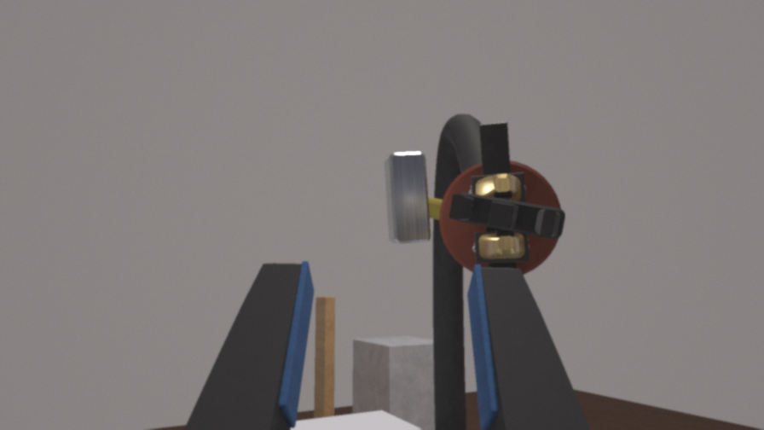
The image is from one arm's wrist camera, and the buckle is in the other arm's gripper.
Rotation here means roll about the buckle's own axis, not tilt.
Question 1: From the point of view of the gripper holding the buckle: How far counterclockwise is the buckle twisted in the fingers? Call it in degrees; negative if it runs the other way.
14
